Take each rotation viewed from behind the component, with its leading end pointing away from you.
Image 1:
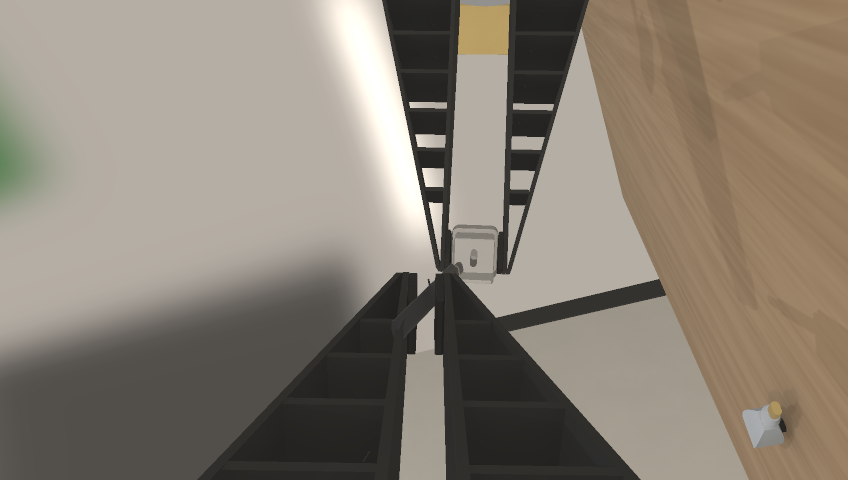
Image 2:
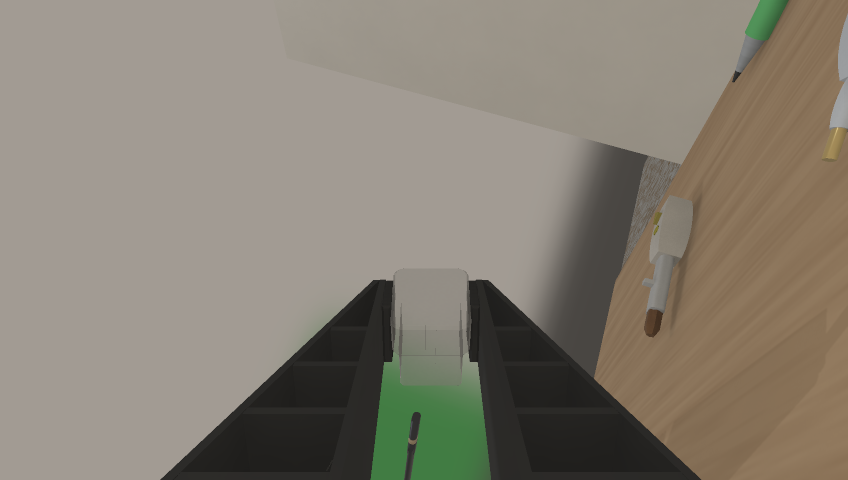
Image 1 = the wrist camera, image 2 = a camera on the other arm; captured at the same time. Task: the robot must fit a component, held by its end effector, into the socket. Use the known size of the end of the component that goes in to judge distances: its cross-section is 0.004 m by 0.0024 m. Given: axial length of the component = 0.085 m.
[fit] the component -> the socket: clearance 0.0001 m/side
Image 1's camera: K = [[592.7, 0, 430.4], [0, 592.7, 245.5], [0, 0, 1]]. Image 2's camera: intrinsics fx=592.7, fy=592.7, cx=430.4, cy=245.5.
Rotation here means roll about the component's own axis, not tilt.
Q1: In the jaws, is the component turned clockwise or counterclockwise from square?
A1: Counterclockwise

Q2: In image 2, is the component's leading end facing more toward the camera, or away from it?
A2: Toward

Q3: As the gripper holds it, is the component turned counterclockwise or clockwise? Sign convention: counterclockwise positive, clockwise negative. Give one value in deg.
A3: 13
